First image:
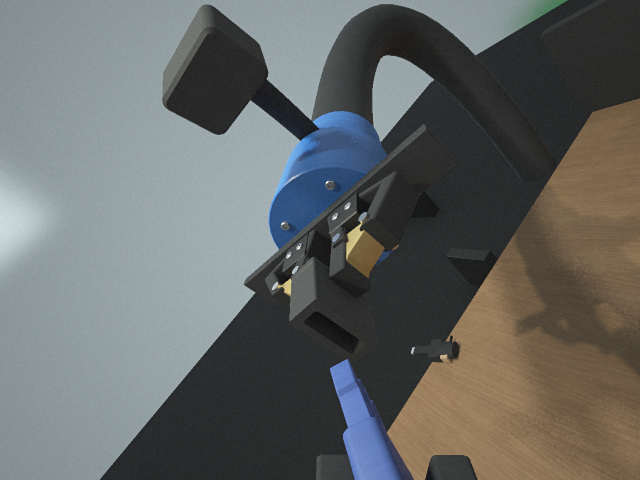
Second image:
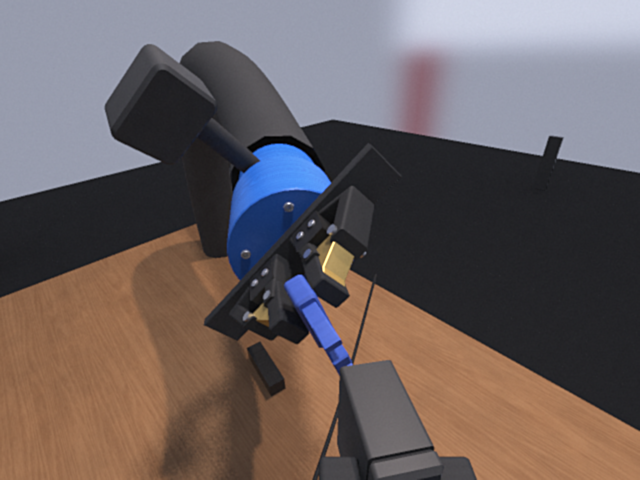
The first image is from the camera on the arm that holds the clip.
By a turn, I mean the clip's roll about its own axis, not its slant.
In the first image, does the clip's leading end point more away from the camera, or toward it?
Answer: away

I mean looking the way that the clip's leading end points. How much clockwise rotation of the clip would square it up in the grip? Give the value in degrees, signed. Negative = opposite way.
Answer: 26
